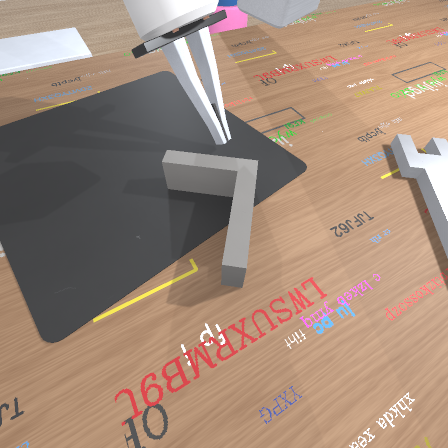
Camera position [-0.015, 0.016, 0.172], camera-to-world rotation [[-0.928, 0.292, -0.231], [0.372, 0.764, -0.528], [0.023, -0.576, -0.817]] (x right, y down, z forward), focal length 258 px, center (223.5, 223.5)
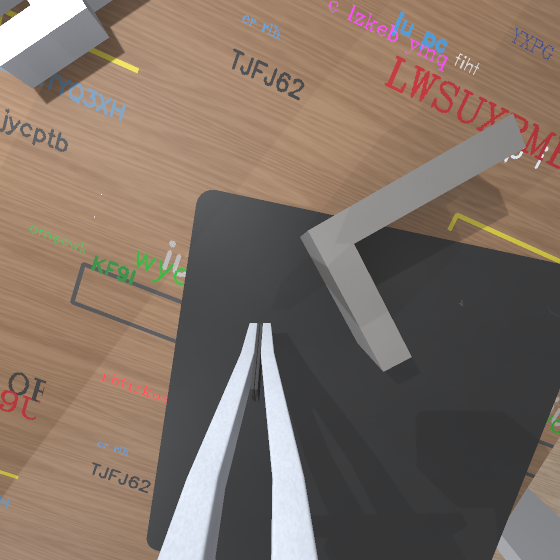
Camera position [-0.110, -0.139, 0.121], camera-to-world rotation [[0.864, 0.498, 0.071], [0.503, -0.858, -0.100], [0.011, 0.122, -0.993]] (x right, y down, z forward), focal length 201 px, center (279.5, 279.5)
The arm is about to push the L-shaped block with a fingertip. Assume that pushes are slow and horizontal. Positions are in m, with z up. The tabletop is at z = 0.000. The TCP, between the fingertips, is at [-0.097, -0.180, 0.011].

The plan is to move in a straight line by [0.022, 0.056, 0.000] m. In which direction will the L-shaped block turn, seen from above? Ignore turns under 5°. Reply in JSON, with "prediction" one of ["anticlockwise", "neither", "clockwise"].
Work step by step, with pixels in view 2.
The push goes from [260, 330] to [345, 264].
In view 2, it goes mostly right.
The center of mass is at [378, 240]. Projected to the push's height, it's at [374, 241].
The push's line passes through the center of mass.
Pushing right, through the center of mass, slides it with almost no turn.
Answer: {"prediction": "neither"}
